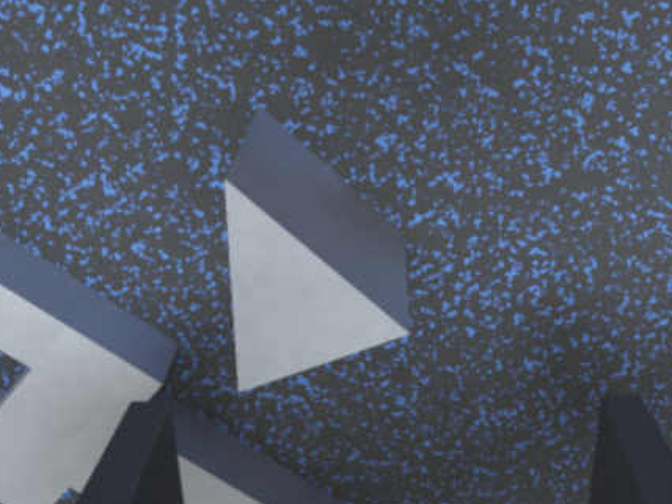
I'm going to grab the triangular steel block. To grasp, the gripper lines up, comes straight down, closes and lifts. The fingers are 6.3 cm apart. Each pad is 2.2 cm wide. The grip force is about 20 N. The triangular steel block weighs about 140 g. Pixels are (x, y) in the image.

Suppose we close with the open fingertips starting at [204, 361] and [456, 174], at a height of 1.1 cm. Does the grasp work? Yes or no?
Yes
